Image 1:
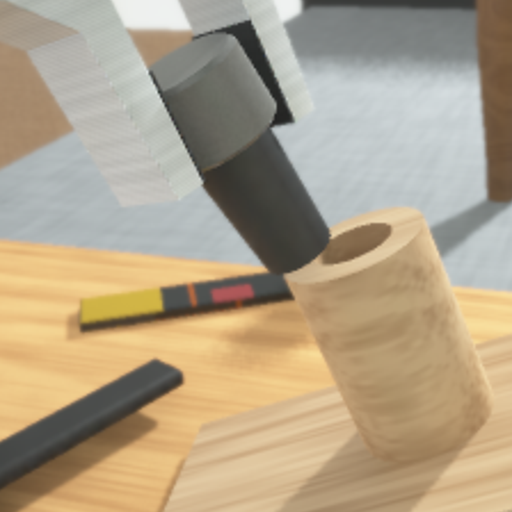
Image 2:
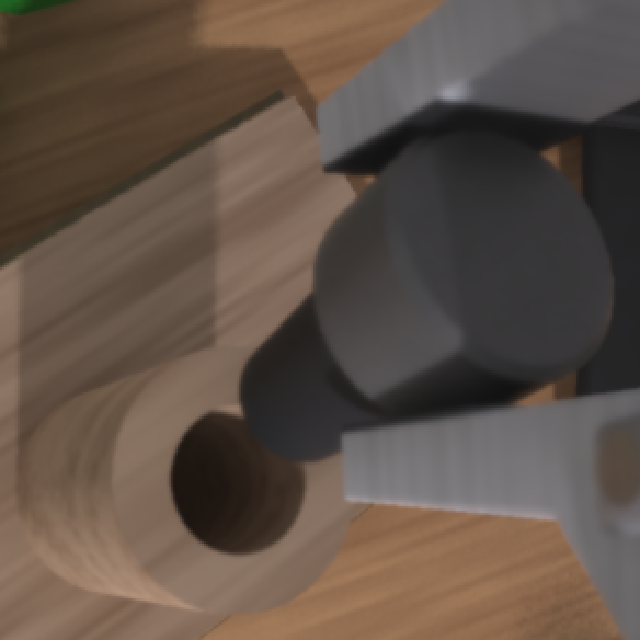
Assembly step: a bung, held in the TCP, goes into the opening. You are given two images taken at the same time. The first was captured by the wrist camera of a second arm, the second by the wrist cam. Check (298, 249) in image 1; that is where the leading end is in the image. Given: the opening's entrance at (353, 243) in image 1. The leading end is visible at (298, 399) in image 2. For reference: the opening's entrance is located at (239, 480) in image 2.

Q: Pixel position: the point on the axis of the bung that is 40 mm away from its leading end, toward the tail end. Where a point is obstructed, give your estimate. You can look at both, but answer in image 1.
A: (184, 79)
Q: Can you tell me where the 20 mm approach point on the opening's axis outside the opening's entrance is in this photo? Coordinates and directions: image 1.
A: (314, 154)
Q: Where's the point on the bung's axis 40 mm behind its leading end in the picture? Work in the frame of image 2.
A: (494, 256)
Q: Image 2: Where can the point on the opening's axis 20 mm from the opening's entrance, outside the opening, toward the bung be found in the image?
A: (324, 472)
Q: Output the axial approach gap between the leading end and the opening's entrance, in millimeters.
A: 4 mm
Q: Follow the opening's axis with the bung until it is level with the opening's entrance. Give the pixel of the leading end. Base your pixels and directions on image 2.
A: (283, 403)
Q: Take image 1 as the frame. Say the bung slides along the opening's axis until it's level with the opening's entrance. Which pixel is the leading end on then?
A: (306, 266)
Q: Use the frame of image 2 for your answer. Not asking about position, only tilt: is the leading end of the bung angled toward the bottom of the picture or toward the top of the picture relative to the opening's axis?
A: down
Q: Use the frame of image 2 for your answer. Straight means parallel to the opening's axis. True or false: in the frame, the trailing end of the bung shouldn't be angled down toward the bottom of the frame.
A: False
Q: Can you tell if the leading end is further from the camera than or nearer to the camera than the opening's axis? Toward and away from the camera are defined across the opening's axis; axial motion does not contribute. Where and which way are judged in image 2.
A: further
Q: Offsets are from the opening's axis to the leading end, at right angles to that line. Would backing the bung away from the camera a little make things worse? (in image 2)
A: Yes
